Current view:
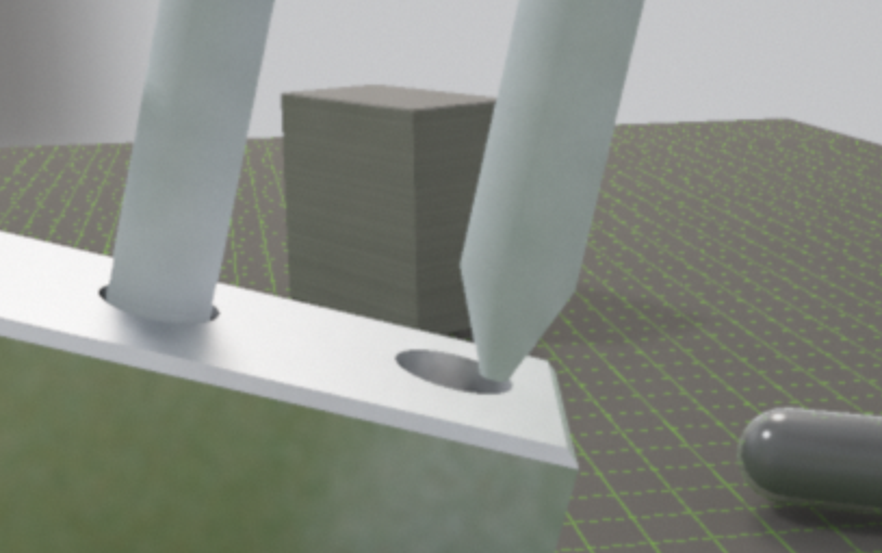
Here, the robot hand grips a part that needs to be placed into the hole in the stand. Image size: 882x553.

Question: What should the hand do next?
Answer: Swing the part's tail end 2° nearer to the camera, pivoting on its tip. Shift the part 5.4 mm to the left and 18.6 mm further from the camera. Then push it straight in.
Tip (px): (494, 377)
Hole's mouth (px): (453, 371)
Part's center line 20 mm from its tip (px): (530, 222)
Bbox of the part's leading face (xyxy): [480, 372, 508, 381]
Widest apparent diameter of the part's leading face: 29 px
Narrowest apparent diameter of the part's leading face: 7 px
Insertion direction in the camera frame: [-0.23, 0.94, 0.26]
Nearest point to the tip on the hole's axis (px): (464, 329)
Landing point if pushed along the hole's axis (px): (482, 422)
